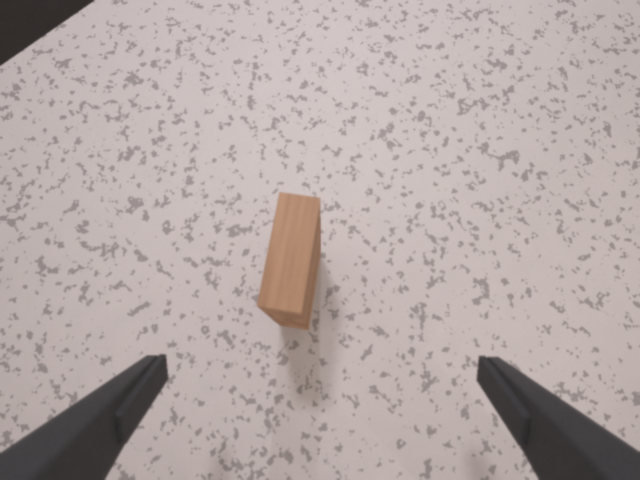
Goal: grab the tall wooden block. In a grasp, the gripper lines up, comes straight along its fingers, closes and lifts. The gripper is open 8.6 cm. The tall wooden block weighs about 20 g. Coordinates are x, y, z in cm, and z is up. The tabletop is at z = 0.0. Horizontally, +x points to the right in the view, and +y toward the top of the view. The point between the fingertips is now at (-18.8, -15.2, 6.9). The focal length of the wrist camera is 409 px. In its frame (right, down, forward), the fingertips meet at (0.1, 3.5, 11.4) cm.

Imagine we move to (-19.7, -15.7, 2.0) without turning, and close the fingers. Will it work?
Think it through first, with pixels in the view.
Open fingertips: (189, 378) and (409, 379)
Their height above the table: 2.0 cm
Way in: clear.
Between the pads: nothing. They close 2.0 cm to the side of it.
Answer: No.
